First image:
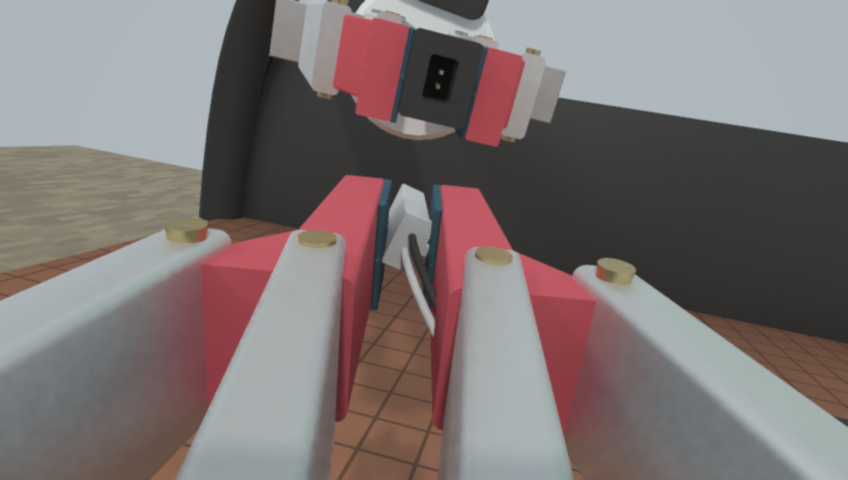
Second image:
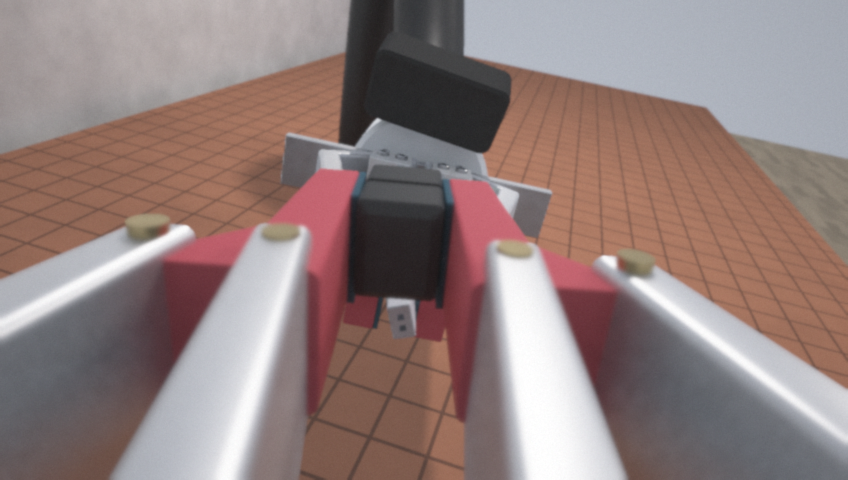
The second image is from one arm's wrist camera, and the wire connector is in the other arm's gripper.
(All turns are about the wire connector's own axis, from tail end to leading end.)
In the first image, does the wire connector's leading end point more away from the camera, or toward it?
away
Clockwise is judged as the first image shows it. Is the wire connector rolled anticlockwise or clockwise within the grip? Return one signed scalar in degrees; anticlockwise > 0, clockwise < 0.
-21
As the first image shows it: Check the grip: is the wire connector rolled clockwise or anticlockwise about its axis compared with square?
clockwise
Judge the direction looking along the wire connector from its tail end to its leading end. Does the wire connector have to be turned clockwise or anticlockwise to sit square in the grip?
anticlockwise
